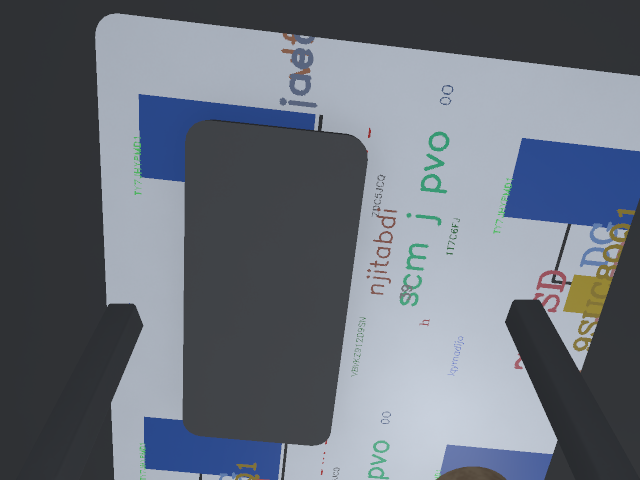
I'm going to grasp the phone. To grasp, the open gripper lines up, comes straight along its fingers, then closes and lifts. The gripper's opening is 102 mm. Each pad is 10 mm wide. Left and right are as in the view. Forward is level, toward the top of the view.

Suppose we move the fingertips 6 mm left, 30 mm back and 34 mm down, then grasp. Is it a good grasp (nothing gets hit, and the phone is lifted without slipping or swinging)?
No.

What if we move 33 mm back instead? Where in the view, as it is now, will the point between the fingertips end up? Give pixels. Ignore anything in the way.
(323, 410)

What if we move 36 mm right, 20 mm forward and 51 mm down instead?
(417, 201)
